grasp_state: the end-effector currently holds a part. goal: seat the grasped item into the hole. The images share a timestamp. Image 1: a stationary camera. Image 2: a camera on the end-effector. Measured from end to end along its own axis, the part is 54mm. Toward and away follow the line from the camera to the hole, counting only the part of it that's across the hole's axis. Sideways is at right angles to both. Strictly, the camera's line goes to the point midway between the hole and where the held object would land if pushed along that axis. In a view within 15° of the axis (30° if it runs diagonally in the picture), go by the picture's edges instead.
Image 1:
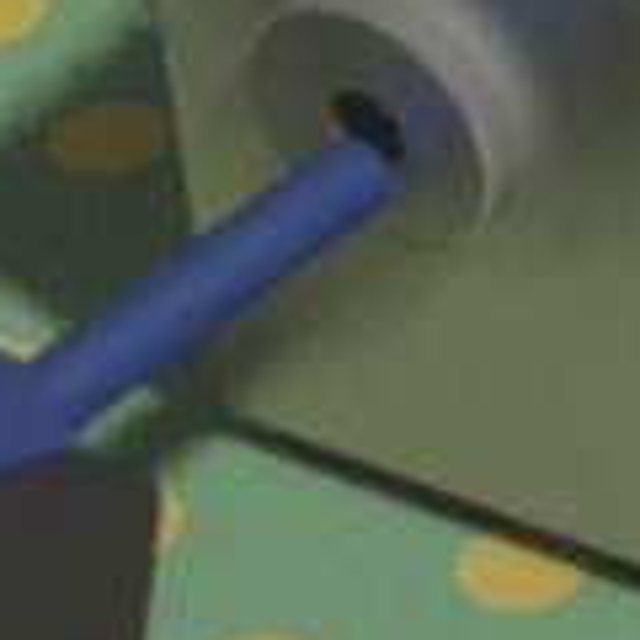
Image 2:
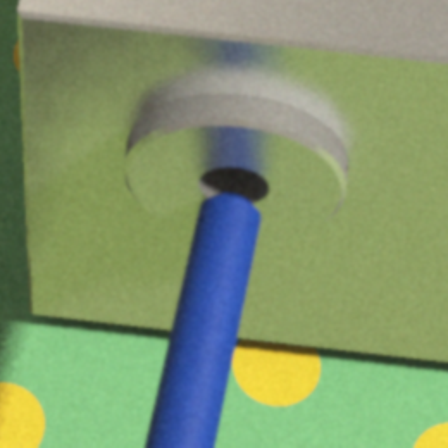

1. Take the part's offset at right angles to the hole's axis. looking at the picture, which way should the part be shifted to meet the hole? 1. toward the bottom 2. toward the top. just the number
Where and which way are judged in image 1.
2
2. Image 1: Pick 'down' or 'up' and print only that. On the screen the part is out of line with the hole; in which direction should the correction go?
up
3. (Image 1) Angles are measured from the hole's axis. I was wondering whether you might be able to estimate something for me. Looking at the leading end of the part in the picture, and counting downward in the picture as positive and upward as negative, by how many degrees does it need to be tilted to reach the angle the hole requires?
-4°
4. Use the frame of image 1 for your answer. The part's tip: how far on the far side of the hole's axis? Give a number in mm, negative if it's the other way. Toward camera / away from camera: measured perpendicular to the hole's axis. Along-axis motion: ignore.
1.8
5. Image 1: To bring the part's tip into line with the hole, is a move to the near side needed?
Yes
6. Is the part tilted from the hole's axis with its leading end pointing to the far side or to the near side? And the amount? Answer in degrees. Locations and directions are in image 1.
Near side, 4°
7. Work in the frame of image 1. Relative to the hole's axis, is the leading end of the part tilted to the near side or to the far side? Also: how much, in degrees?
Near side, 4°
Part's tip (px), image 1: (367, 166)
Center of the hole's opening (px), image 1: (366, 130)
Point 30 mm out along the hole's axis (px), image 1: (36, 416)
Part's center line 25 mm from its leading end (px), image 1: (61, 389)
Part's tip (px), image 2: (231, 206)
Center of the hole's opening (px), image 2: (234, 186)
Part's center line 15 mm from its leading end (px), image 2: (194, 379)
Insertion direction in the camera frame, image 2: [0.11, -0.76, 0.64]
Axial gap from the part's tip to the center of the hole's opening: 0.3 mm
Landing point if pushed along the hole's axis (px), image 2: (232, 202)
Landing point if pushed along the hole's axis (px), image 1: (370, 163)
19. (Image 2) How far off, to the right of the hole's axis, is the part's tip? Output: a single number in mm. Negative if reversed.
0.0
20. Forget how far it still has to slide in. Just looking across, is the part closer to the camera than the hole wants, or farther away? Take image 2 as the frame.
farther away
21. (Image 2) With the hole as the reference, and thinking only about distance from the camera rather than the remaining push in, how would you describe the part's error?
Further from the camera than the target
